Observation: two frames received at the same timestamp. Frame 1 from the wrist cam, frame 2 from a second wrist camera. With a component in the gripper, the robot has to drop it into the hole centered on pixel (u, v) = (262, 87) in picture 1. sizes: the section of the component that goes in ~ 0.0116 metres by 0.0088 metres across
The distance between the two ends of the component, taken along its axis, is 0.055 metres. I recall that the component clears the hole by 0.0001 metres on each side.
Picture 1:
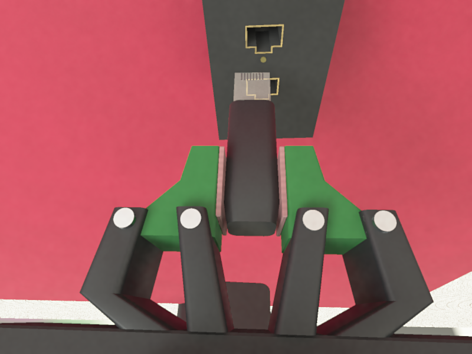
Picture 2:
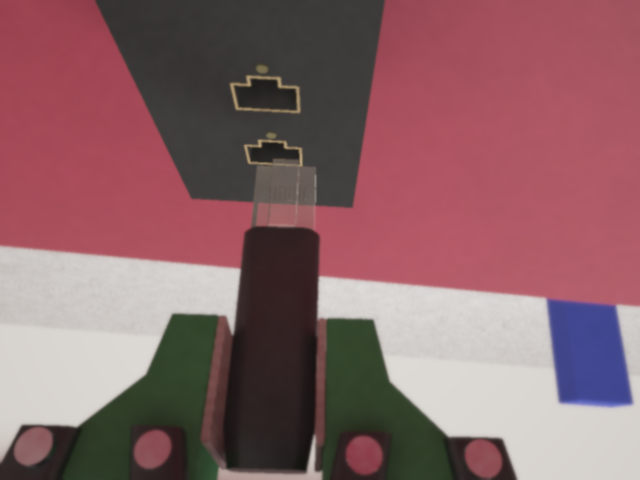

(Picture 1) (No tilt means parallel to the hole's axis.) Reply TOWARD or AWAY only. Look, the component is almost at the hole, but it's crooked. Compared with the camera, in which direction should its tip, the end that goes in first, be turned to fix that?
AWAY

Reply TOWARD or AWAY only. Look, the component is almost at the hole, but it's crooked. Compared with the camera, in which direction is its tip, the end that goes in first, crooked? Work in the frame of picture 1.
TOWARD

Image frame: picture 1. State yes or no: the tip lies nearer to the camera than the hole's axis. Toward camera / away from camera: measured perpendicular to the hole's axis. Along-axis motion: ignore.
yes

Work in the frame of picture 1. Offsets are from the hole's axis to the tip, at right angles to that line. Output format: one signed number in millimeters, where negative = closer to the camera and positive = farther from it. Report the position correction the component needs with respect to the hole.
10.9

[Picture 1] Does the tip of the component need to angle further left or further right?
Further left

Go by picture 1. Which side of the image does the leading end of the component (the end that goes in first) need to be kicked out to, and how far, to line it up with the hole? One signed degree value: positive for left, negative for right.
2°

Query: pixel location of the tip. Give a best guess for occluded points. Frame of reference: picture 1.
[252, 80]

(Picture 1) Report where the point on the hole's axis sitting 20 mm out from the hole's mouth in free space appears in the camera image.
[265, 121]

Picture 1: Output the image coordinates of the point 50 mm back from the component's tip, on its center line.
[251, 211]

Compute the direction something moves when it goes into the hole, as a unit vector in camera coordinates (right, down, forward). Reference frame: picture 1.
[0.00, -0.79, 0.61]

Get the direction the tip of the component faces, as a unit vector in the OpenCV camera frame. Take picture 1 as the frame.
[0.03, -0.85, 0.53]

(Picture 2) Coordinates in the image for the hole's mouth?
[266, 98]

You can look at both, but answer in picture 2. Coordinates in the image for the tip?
[287, 175]

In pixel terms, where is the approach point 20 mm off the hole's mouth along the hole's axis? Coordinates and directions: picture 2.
[255, 190]

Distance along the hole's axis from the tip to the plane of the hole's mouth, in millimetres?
10.5 mm

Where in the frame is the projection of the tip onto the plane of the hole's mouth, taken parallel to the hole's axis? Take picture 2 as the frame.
[291, 131]

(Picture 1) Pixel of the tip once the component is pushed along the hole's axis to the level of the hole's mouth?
[251, 63]

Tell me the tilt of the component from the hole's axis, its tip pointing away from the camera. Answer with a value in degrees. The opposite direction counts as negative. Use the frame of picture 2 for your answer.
6

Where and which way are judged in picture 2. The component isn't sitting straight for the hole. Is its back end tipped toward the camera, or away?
Toward
